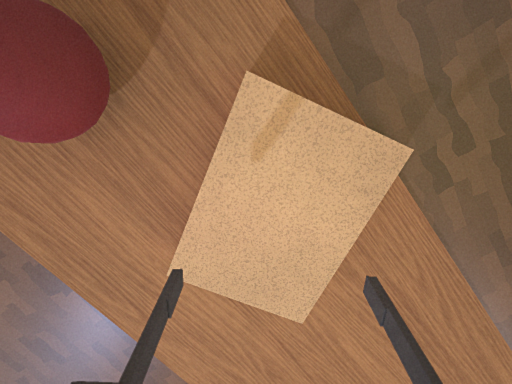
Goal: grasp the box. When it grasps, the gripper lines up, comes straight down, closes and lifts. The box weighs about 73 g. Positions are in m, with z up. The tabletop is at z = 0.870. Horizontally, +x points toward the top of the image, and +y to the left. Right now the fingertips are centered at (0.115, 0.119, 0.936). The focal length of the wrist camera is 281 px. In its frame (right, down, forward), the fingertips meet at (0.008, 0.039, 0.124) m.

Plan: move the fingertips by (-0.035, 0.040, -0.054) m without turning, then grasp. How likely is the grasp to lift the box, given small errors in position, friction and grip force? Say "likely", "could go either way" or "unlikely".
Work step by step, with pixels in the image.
Open fingertips: (148, 268) and (268, 273)
Their height above the table: 0.012 m
Way in: a finger hits the box at (271, 279).
Answer: unlikely
